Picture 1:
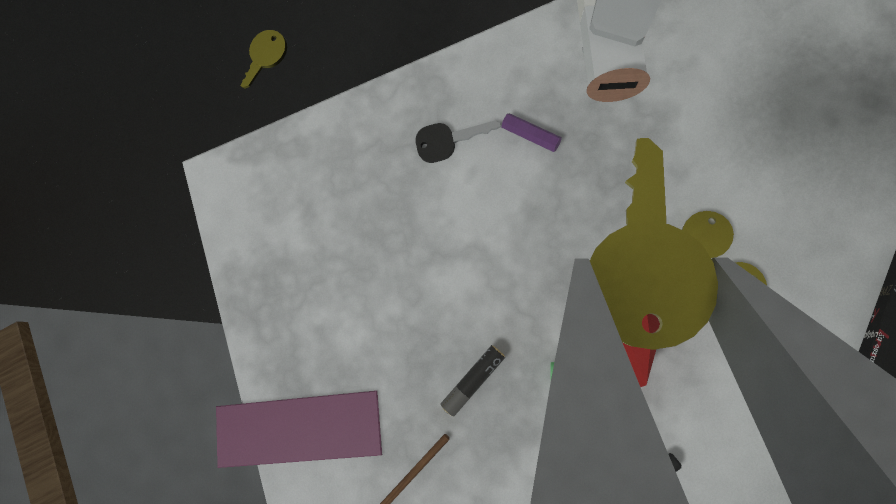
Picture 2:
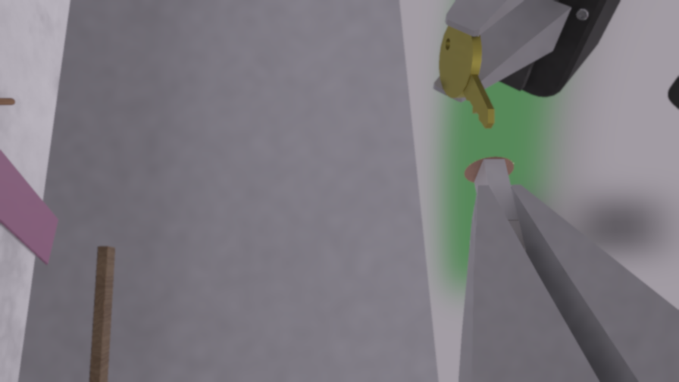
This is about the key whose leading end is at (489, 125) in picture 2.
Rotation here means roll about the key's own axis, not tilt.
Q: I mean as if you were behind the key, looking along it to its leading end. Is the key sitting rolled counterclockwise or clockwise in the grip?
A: counterclockwise
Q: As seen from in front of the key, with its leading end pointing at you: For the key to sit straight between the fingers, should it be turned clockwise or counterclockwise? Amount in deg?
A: 9 degrees counterclockwise
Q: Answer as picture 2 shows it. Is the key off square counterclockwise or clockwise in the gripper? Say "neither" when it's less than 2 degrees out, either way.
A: clockwise
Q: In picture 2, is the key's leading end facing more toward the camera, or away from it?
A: toward
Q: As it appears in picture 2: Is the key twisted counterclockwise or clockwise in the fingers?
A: clockwise
